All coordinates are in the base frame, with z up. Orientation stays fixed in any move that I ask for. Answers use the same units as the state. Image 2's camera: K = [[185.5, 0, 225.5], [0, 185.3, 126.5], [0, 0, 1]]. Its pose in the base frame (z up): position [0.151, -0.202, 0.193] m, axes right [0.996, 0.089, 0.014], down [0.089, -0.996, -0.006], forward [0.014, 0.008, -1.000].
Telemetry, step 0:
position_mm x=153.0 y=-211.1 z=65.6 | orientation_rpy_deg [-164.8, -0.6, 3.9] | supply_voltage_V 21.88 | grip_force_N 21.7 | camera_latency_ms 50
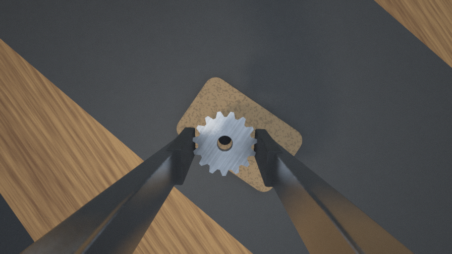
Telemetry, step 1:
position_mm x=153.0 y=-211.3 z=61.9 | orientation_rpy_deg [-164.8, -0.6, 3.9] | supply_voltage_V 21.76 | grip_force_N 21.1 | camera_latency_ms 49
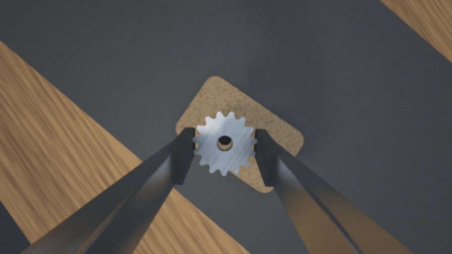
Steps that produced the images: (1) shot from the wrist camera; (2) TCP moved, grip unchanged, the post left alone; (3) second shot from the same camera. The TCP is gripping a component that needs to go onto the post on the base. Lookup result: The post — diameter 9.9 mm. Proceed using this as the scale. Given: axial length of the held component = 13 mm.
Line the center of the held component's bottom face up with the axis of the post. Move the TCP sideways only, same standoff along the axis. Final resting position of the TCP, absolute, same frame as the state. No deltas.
x=152.8 y=-208.7 z=61.9
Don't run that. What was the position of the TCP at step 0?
x=153.0 y=-211.1 z=65.6
